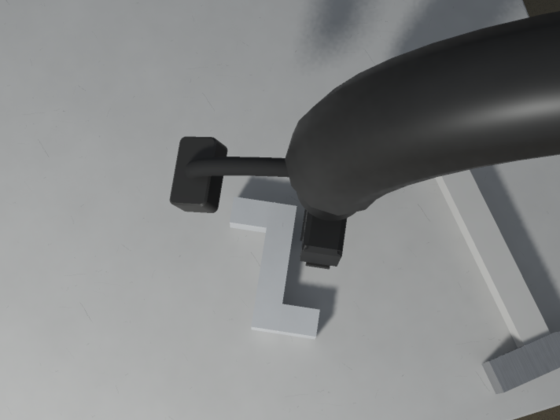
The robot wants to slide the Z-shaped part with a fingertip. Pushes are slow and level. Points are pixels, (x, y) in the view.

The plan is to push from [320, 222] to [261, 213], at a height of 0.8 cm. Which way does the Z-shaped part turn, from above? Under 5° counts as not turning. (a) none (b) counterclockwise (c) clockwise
b
